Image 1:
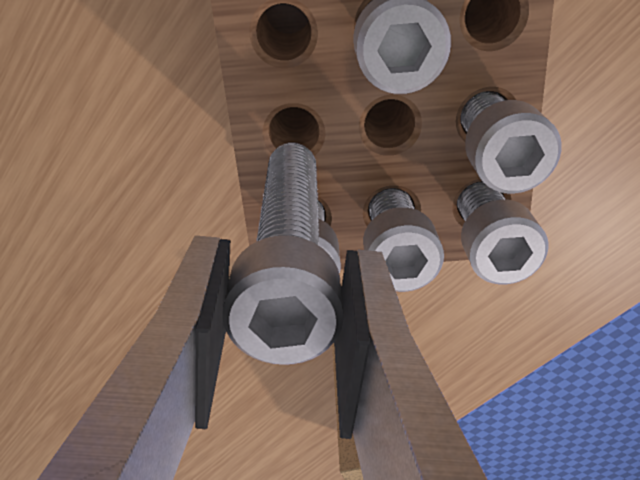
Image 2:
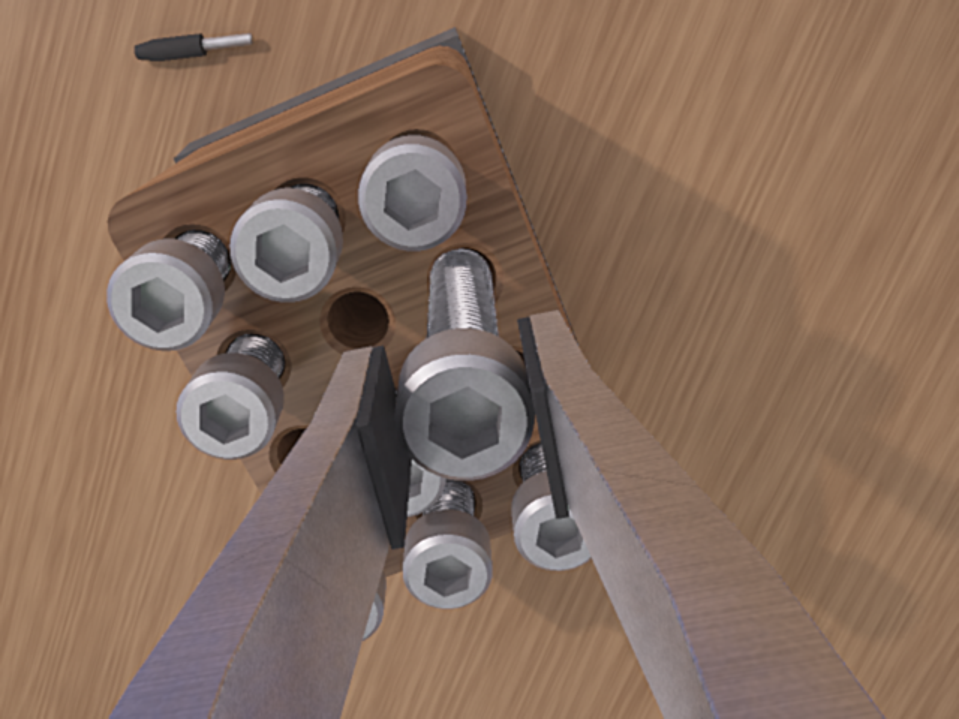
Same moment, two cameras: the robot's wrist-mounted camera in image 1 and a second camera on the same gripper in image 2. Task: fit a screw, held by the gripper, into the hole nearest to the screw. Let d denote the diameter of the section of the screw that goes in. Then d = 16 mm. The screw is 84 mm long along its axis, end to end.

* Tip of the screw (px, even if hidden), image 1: [292, 164]
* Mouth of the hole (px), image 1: [293, 133]
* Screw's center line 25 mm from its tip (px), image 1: [290, 198]
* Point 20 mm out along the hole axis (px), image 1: [292, 155]
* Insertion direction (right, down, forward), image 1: [-0.01, -0.49, 0.87]
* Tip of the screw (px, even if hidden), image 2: [460, 277]
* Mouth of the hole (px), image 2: [465, 280]
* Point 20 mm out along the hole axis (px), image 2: [466, 304]
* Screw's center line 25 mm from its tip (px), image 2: [461, 309]
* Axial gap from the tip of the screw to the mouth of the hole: 14.1 mm
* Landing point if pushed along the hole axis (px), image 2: [460, 261]
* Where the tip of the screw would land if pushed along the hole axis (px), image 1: [293, 149]

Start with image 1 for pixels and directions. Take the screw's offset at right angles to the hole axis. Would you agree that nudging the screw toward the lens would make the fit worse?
No

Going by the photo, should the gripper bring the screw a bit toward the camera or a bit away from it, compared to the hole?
A bit toward the camera, 5.6 mm.
